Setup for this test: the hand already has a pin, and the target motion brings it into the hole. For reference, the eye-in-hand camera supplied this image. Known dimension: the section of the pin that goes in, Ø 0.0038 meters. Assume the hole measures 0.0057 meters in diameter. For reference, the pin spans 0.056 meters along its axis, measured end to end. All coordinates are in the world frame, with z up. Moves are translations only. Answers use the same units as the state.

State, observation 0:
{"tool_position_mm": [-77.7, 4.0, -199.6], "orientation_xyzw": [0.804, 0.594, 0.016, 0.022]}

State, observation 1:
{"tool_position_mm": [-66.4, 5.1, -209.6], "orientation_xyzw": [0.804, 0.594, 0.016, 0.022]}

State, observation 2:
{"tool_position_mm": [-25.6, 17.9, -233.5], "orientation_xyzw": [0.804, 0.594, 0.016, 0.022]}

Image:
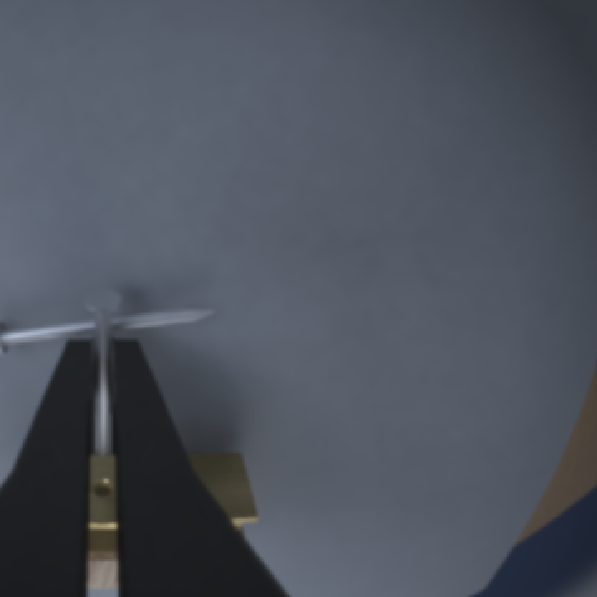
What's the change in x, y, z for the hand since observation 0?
[52.1, 13.9, -33.9]
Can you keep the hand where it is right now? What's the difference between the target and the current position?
[0.0, 0.0, 0.0]
